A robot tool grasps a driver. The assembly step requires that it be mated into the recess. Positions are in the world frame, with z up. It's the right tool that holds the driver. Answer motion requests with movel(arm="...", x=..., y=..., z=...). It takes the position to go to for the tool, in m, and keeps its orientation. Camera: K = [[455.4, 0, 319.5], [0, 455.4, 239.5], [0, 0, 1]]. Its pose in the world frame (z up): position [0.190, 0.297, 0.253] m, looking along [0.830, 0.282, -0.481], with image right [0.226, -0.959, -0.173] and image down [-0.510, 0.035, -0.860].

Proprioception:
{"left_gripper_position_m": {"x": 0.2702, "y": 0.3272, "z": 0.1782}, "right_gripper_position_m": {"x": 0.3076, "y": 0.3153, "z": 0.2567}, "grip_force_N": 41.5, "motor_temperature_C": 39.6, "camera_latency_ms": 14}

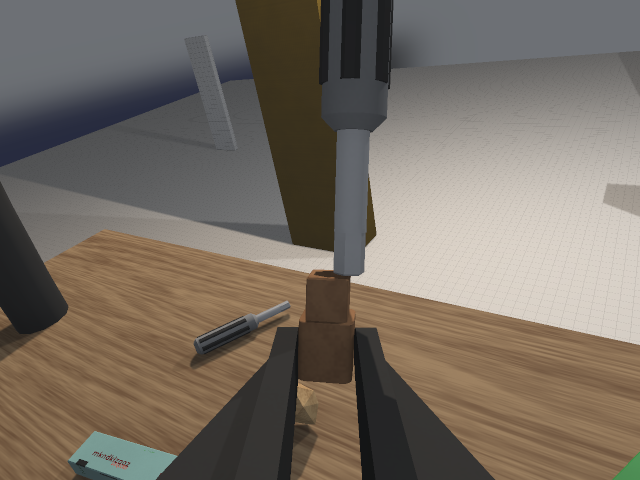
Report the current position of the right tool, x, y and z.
{"x": 0.3076, "y": 0.3153, "z": 0.2567}

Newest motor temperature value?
39.6 C

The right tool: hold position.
movel(arm="right", x=0.3076, y=0.3153, z=0.2567)
